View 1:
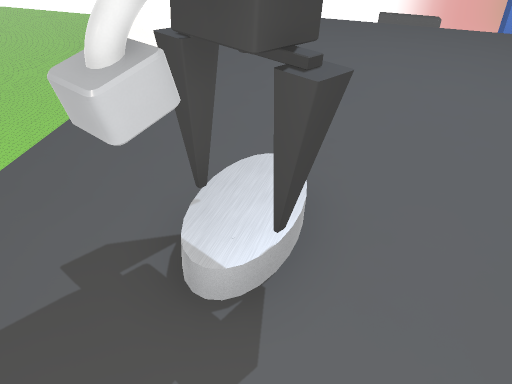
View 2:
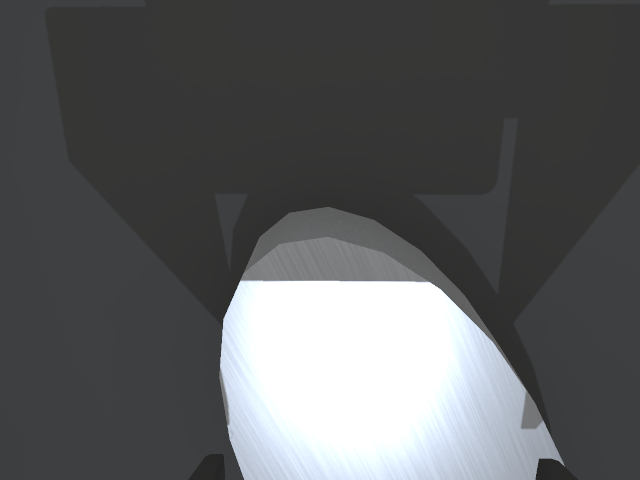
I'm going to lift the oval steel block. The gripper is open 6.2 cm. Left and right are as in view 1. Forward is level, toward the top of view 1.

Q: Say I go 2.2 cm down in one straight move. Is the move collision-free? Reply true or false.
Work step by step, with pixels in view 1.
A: Path of the gripper's tip: [237, 206] to [236, 236]
Height above the table: 3.2 cm to 0.9 cm
After 1.0 cm, a finger hits the oval steel block at [206, 198].
Answer: false
